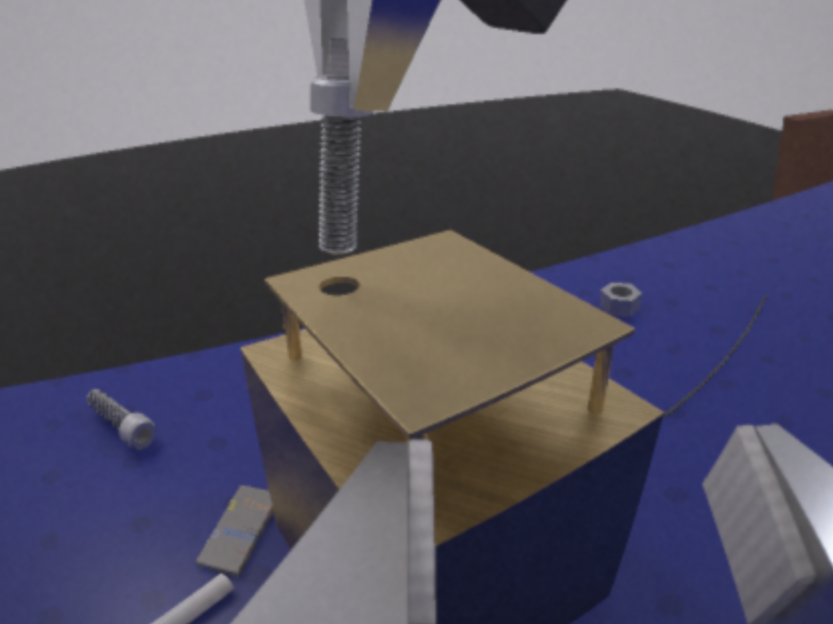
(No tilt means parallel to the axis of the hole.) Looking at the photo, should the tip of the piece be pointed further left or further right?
It should be pointed further right.
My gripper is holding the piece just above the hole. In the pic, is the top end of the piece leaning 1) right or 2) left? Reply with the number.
1
